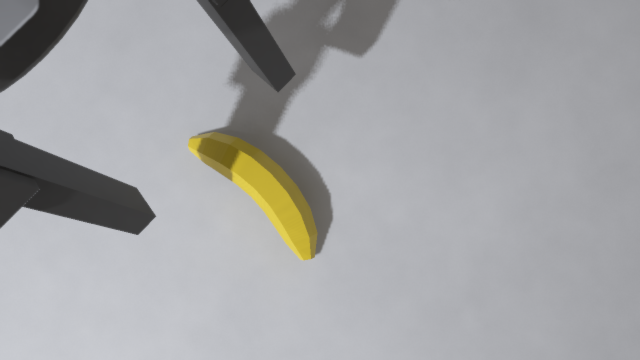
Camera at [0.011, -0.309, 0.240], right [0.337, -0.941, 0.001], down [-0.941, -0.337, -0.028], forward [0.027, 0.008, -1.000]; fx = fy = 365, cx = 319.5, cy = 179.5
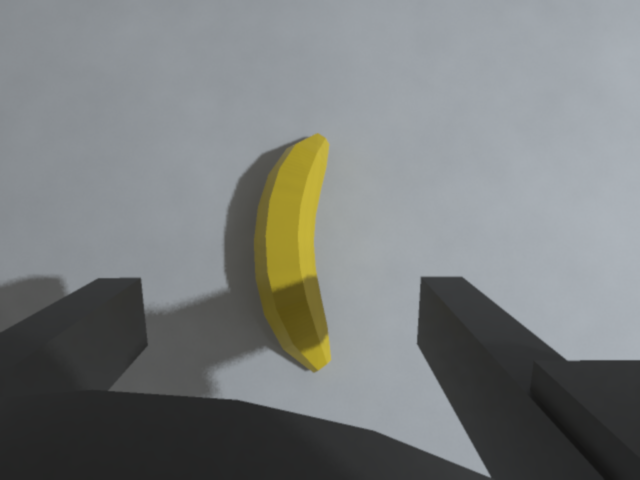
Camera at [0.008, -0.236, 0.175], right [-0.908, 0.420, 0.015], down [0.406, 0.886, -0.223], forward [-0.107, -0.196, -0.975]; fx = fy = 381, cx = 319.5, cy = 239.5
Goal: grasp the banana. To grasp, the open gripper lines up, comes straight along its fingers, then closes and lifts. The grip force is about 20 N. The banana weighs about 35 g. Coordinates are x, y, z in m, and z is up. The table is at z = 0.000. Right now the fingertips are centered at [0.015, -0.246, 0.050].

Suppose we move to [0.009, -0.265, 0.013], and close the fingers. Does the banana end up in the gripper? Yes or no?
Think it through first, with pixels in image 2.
Open fingertips: [183, 266] and [386, 266]
Their height above the table: 0.013 m
Way in: clear.
The fingers overlap it by 0.015 m from their tips.
Width at the pads: 0.026 m
Once gripped, the pads press on it about 20° from head-on.
Weight: about 35 g
Center of mass: [292, 242]
The pads can hold that.
Answer: Yes

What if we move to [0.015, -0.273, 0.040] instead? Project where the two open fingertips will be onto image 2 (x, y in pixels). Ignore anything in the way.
[134, 242] and [375, 241]

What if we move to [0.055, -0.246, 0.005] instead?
[104, 354] and [308, 352]

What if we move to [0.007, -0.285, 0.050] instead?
[132, 194] and [386, 194]
